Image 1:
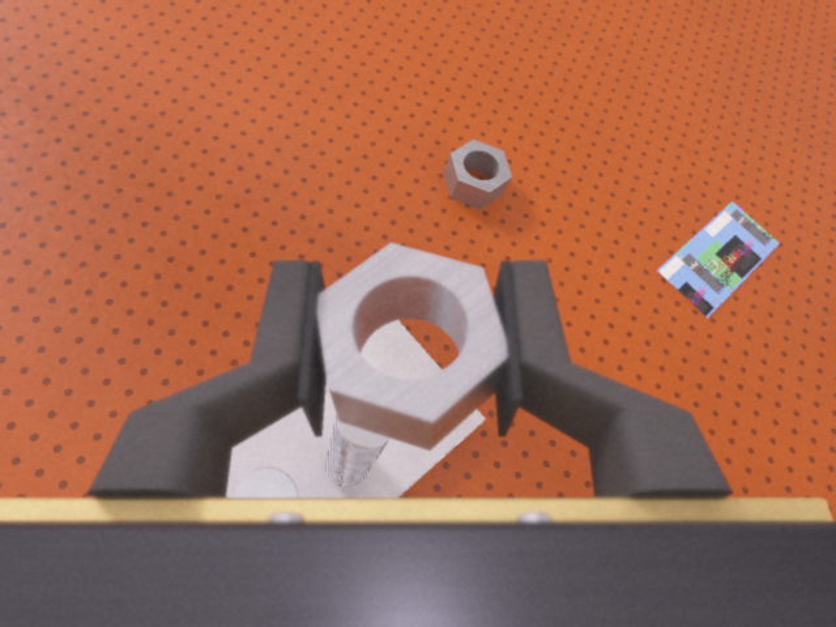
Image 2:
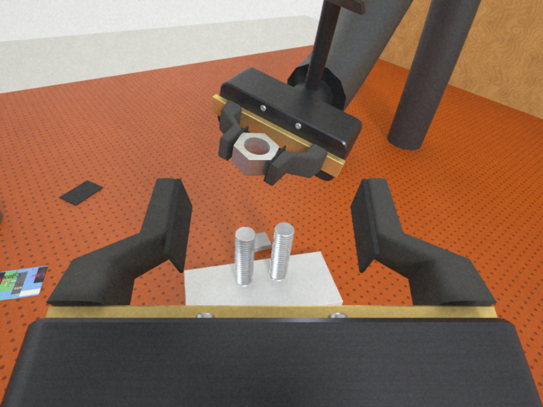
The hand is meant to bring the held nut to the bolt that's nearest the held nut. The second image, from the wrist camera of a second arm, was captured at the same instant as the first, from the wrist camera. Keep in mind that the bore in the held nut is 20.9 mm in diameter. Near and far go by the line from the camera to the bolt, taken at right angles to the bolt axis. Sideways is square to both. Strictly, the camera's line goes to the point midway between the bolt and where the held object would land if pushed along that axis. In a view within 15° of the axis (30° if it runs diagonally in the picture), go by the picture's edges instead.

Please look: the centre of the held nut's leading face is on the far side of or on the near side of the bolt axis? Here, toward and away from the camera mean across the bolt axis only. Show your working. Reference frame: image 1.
Image 1: lower end at [410, 363], bolt at [366, 418]
Image 2: lower end at [253, 161], bolt at [245, 233]
Let g be the gap along the axis, d the offset away from image 1's camera, and s the offset to the right in image 1
s ≈ 4.1 mm
In image 1 it looks 13.5 mm out along the axis: 0.29 g + 0.96 d - 0.03 s = 13.5
In image 2 it looks 58.7 mm out along the axis: 0.69 g - 0.44 d + 0.57 s = 58.7
Solving: g = 76.1 mm, d = -8.8 mm
So: near side

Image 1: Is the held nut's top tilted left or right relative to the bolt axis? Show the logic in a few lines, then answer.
Lower end at [410, 363]
10 mm back along its center line: [410, 342]
If it were straight, that would be at [419, 345]
The difference has a component of 9.9 px left
At about 5.27 px/mm, that's 9.9 / 5.27 = 1.9 mm
Its top leans asin(1.9 / 10) = 11° that way, so its lower end points right
So: left

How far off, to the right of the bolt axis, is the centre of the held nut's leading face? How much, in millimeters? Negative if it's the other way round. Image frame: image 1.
+4.1
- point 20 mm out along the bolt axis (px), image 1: [374, 400]
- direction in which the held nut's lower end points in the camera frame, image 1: [0.00, 0.49, 0.87]
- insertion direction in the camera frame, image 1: [-0.18, 0.43, 0.88]
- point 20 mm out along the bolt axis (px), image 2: [246, 218]
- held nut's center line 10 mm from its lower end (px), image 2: [255, 152]
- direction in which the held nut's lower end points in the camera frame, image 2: [-0.21, 0.64, 0.74]
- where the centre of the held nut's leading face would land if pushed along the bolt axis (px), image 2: [250, 227]
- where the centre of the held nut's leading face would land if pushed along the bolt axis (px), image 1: [367, 447]

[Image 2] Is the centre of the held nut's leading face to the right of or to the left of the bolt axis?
right
